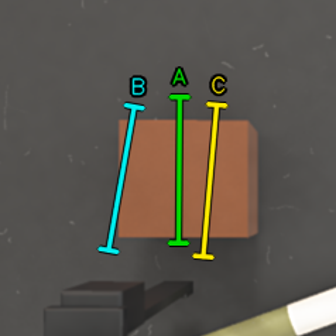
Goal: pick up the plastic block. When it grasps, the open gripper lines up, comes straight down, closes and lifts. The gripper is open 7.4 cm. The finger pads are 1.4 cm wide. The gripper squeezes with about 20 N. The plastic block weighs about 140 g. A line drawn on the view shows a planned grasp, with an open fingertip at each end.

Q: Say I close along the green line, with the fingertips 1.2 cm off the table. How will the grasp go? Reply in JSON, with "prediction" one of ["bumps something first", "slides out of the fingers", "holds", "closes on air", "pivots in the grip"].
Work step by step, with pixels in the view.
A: Open fingertips: (178, 242) and (179, 97)
Way in: clear.
The fingers overlap it by 3.7 cm from their tips.
Width at the pads: 5.2 cm
Once gripped, the pads press on it head-on.
Weight: about 140 g
Center of mass: (193, 180), 1.0 cm horizontally from the middle of where it's gripped
The pads can hold that.
Answer: {"prediction": "holds"}
